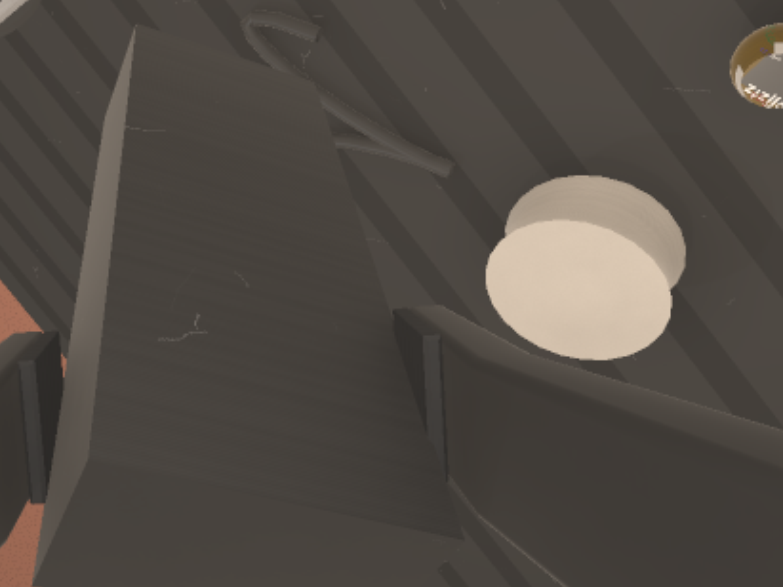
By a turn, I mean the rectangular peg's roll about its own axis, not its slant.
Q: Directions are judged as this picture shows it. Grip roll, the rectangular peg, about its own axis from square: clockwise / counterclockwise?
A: clockwise

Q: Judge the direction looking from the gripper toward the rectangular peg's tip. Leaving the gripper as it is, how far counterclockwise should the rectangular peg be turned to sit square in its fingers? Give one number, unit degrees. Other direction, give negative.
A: 24

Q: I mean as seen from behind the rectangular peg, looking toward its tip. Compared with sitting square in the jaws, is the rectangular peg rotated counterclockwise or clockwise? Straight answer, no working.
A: clockwise
